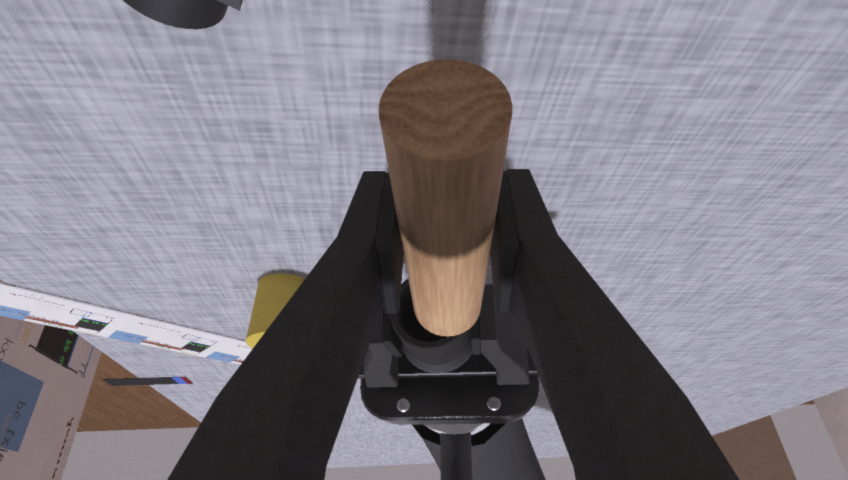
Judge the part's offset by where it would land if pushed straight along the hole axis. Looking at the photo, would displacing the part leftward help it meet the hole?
Yes
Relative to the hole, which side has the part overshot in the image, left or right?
Right
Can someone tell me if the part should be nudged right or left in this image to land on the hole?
It should be nudged left.
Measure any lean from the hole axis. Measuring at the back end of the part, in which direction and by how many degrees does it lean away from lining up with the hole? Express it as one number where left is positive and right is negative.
-5°
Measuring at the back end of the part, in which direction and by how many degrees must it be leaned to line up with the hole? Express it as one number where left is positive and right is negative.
+5°
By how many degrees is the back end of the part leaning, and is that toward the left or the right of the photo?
5°, toward the right.
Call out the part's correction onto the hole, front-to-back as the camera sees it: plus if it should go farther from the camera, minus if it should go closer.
+3.4 mm
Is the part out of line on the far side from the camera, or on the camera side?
On the camera side, 3.4 mm.
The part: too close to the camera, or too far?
Too close
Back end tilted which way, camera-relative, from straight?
Away from the camera.
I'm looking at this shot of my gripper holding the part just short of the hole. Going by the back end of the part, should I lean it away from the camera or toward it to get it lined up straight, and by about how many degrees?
Toward the camera, 3°
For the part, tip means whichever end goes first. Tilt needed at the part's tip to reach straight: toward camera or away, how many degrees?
Away, 3°
